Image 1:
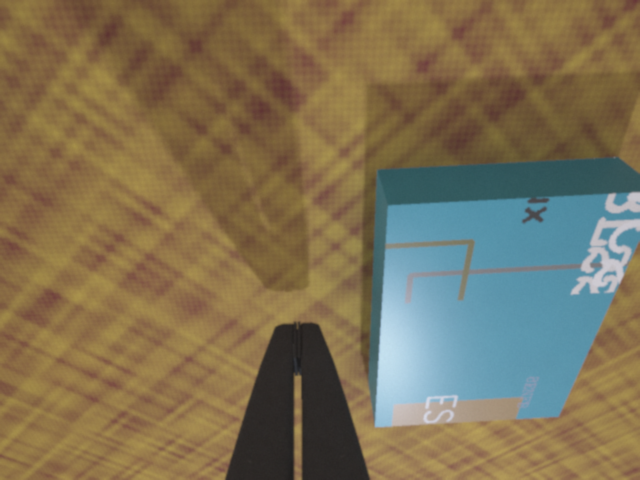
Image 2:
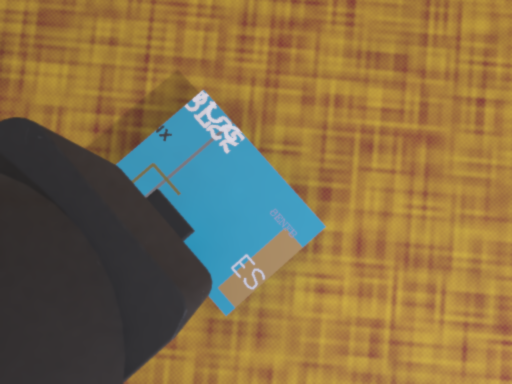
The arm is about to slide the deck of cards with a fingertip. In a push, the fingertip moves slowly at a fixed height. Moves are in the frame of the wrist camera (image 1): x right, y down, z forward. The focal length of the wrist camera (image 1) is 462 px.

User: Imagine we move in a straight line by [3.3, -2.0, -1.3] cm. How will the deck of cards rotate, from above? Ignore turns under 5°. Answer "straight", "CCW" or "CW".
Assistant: CW

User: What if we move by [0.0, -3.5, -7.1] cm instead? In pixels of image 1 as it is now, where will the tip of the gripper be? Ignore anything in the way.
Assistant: [276, 196]

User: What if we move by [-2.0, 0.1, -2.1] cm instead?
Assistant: [218, 349]

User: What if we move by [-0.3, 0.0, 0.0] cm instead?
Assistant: [289, 330]

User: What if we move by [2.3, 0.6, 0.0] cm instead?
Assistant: [369, 351]
